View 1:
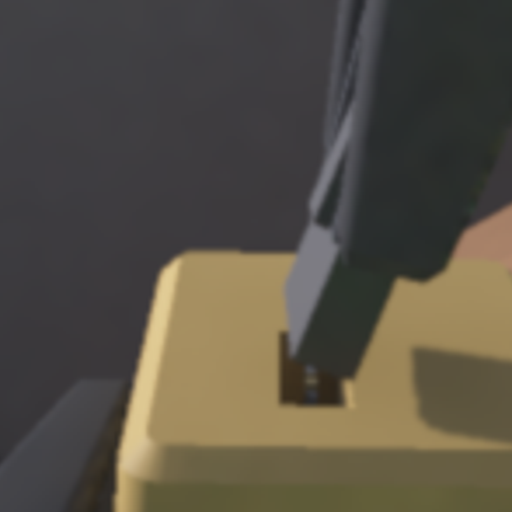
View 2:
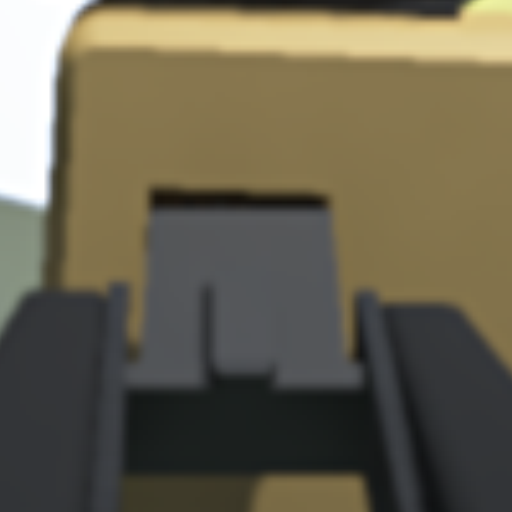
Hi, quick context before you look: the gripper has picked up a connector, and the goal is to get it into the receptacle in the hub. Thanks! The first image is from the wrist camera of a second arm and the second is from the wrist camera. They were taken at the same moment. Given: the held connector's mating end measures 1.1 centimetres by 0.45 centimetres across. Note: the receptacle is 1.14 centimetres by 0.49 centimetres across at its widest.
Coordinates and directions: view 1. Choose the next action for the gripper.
Tilt the connector's back end 20° to the left, pivoting on its tip. Roll it 3° clockwise, as seen from its back end. Then slide it straight in.
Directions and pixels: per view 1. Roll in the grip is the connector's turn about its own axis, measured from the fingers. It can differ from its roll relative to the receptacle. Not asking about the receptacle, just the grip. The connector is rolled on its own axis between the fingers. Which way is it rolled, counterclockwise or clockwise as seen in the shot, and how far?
Counterclockwise, 3°
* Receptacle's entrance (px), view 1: (313, 366)
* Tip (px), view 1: (315, 334)
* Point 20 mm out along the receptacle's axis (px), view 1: (329, 83)
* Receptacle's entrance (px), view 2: (238, 232)
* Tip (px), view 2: (240, 240)
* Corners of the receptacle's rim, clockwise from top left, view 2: (148, 186), (330, 193), (328, 277), (145, 270)
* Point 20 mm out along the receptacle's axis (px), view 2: (254, 321)
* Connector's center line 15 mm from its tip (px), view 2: (243, 405)
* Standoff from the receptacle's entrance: 2 mm
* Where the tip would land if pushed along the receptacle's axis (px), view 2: (239, 232)
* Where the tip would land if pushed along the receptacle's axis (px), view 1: (313, 366)
